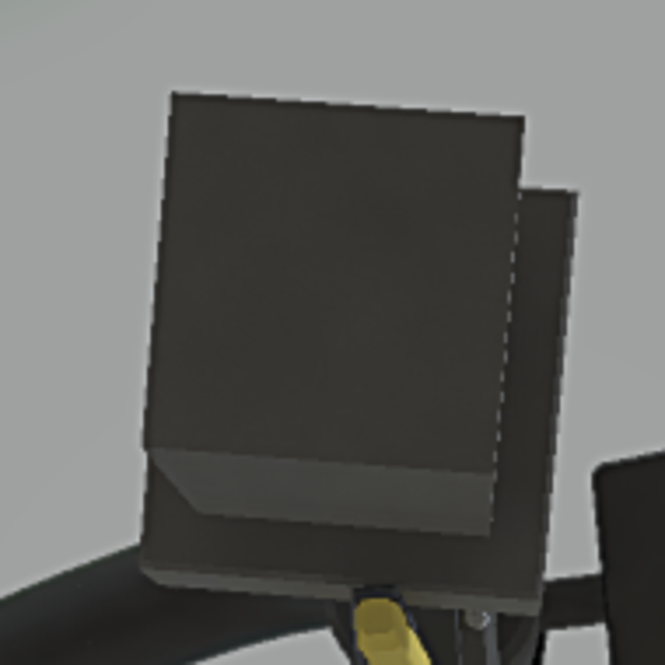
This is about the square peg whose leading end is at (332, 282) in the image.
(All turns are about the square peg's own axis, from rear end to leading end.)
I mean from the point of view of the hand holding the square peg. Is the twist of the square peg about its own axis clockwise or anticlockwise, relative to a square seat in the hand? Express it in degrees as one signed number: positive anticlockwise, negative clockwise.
9.3

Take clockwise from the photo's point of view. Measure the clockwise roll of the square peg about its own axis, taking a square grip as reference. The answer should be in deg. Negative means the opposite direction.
9.3

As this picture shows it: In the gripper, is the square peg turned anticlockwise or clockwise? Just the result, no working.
Clockwise

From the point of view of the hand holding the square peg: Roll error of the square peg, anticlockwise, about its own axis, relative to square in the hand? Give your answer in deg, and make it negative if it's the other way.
9.3
